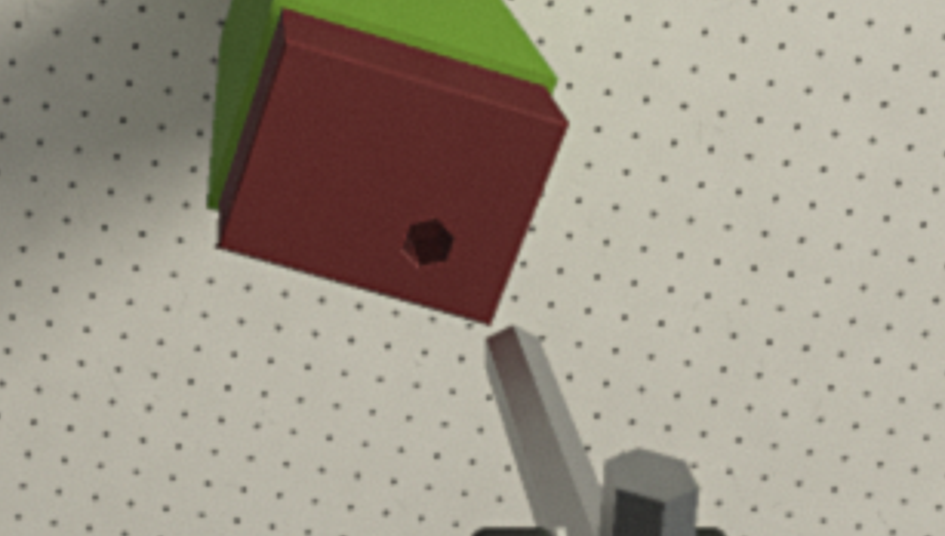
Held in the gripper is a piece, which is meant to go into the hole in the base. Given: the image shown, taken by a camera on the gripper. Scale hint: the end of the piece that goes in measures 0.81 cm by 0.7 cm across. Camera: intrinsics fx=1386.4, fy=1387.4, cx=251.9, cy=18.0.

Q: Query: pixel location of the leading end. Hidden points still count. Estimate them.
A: [510, 349]

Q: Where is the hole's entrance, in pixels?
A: [427, 243]

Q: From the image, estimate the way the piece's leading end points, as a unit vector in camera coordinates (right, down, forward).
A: [0.00, -0.26, 0.97]

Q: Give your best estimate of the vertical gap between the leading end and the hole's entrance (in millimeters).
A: 38.5 mm

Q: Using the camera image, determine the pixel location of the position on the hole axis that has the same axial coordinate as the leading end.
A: [463, 365]

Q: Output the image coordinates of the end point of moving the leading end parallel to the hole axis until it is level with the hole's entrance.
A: [466, 230]

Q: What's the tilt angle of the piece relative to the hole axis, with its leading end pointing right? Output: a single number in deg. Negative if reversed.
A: 0

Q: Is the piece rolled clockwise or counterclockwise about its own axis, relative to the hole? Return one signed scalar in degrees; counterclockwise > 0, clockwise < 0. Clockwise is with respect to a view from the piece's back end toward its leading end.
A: 17

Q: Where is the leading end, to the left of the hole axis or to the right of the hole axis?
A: Right
